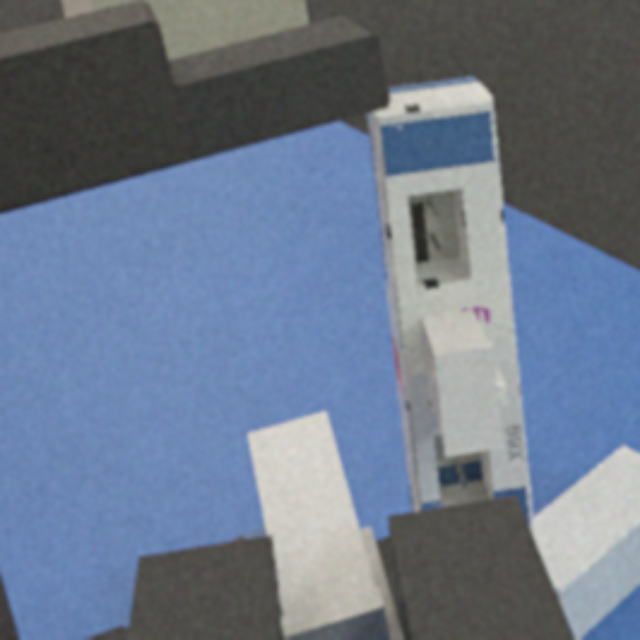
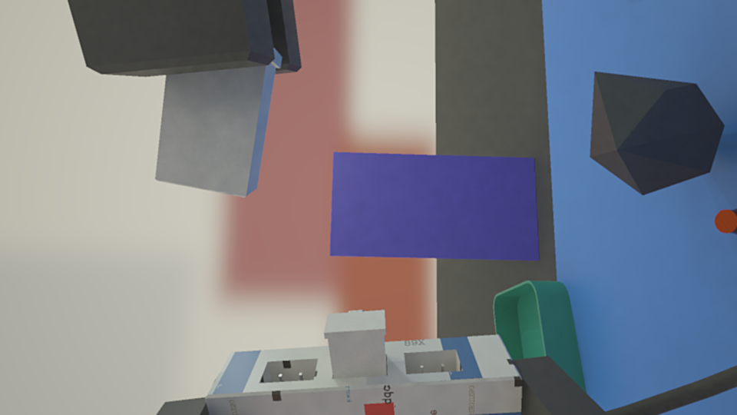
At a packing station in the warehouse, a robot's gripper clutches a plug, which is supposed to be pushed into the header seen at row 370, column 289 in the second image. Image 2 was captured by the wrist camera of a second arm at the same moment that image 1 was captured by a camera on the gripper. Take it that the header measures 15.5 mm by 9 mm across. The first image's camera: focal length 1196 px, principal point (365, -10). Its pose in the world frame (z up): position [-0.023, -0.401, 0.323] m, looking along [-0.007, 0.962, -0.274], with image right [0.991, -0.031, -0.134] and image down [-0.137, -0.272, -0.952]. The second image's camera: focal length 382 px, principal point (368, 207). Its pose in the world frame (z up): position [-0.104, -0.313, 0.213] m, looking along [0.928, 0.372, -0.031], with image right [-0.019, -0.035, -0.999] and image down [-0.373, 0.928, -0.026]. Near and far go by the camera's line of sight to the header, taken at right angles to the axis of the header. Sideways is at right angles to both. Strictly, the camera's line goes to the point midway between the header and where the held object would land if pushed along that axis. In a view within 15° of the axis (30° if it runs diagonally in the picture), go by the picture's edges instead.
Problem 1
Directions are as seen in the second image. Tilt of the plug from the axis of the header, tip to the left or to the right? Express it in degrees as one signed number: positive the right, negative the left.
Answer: -18

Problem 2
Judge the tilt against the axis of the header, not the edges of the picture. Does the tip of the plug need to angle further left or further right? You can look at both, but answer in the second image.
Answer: Further right

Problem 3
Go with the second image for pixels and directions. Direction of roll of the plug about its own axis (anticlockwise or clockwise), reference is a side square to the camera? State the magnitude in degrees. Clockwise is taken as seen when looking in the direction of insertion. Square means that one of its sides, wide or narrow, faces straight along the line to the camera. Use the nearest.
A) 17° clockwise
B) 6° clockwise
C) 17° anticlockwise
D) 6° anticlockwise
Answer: A

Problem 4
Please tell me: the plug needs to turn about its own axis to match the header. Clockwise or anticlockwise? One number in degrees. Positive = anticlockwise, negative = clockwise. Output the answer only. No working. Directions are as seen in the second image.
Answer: -4

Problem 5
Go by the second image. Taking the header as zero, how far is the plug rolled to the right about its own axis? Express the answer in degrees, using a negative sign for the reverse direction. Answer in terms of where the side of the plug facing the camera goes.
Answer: +4

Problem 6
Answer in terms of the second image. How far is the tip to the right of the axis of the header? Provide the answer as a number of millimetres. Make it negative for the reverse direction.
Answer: -9

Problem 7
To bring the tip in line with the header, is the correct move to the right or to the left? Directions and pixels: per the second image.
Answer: right

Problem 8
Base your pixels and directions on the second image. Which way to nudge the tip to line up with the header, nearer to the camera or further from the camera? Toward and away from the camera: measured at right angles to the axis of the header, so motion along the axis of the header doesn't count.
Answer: further

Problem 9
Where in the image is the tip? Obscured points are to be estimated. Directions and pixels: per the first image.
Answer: (297, 470)

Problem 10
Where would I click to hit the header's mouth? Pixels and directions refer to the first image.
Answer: (439, 238)

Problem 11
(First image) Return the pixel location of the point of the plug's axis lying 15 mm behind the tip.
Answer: (325, 587)

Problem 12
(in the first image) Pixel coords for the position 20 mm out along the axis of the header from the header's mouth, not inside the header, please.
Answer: (462, 285)

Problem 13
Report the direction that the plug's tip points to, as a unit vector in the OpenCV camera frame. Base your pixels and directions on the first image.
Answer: [-0.23, -0.41, 0.88]

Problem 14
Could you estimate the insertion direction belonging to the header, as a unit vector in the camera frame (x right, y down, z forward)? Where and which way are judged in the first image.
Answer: [-0.10, -0.14, 0.98]

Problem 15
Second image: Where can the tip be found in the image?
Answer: (209, 185)

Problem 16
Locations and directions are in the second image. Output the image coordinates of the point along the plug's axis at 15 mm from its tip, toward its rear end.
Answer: (220, 101)

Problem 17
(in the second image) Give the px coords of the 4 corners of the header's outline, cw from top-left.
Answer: (267, 361), (318, 358), (313, 380), (258, 383)

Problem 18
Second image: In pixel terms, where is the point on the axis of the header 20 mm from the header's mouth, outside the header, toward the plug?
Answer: (278, 310)

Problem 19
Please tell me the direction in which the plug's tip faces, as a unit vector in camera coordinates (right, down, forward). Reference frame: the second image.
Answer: [-0.21, 0.96, 0.19]

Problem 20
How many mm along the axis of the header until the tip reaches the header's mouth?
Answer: 62 mm

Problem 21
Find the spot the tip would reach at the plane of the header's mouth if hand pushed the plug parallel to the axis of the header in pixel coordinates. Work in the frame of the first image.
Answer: (280, 262)
